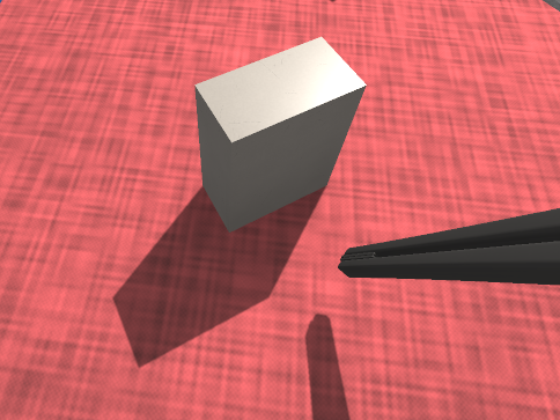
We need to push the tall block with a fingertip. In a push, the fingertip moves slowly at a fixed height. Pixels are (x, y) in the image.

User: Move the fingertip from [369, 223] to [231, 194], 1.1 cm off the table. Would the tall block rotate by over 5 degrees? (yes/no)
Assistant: yes
